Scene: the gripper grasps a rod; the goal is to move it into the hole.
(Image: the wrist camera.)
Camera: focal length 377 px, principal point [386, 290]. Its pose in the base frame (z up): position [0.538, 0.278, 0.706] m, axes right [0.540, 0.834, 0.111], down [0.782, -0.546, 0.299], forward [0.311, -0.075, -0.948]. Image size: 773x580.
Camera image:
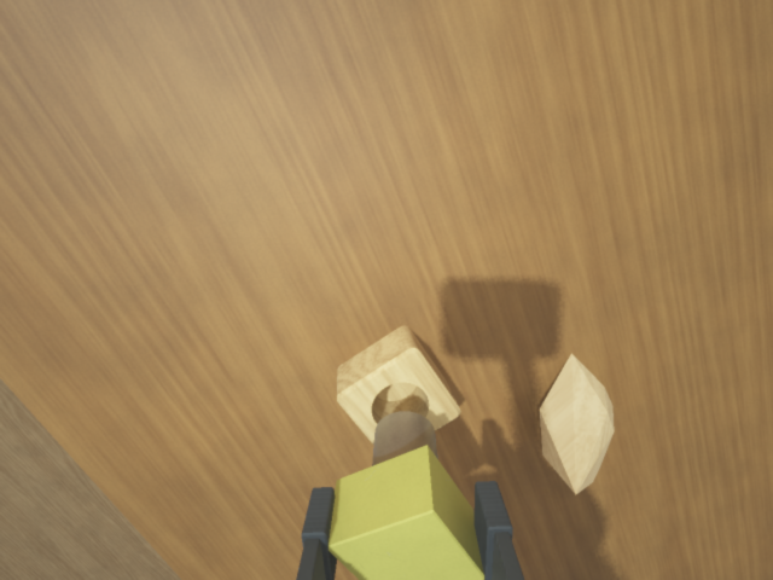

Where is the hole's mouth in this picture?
[400, 408]

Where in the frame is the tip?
[404, 431]

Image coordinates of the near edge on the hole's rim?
[394, 383]

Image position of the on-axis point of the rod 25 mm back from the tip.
[405, 484]

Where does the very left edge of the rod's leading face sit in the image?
[378, 435]

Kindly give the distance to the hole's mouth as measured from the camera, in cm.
17.4 cm

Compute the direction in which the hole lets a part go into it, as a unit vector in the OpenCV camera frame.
[-0.11, -0.30, 0.95]

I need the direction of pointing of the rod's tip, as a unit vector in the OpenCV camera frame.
[0.03, -0.42, 0.91]

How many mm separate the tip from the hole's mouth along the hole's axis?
8.9 mm

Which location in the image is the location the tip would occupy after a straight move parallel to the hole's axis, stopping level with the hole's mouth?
[401, 418]

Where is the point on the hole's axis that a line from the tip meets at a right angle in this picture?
[403, 420]

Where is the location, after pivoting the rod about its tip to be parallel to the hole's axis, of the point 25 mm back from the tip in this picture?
[415, 477]

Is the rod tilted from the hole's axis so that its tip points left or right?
right

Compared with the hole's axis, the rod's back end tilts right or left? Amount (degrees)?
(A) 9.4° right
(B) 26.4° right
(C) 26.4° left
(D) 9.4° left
D

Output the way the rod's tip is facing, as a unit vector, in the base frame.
[-0.03, 0.19, -0.98]

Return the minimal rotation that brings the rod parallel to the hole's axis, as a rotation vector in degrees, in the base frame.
[-11, -2, 0]

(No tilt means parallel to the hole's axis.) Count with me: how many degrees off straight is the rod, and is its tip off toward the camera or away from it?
5.6 degrees, toward the camera.

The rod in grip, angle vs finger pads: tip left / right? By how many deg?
1.6° right

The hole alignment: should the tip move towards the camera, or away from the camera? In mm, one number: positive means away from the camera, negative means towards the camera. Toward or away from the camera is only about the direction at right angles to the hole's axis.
-5.5

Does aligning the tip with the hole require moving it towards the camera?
yes
